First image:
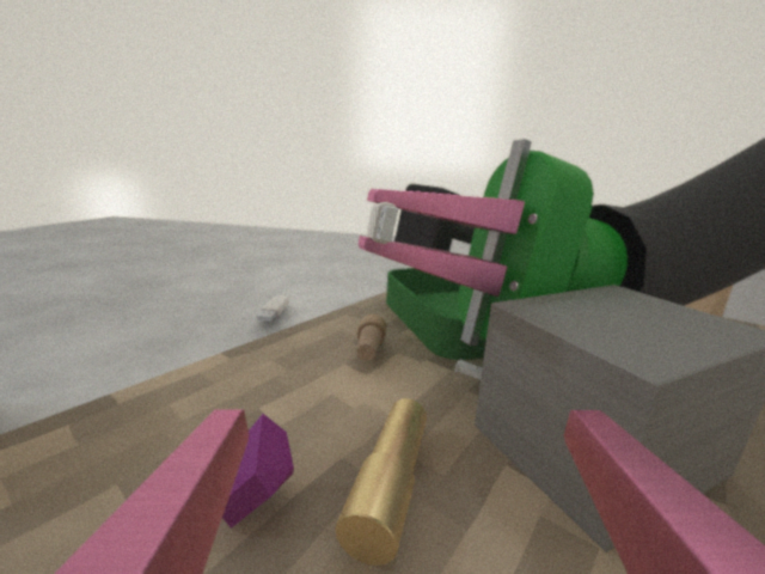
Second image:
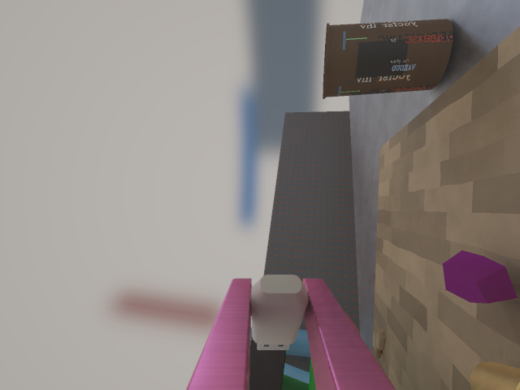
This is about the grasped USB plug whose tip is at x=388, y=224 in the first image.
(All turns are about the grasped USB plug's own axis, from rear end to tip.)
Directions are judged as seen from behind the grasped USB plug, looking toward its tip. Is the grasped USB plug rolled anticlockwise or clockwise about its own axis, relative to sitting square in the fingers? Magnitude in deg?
0 deg

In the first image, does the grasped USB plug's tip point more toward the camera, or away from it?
Toward
